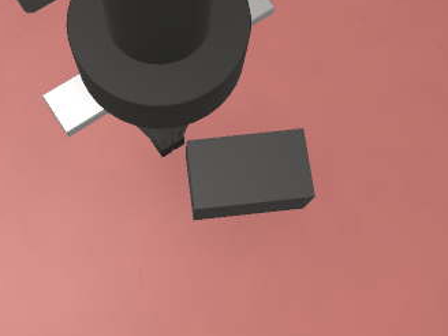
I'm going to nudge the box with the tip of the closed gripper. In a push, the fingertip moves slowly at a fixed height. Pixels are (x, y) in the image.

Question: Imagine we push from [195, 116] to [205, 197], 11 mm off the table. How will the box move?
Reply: It slides, and turns counterclockwise by about 45° (seen from above).
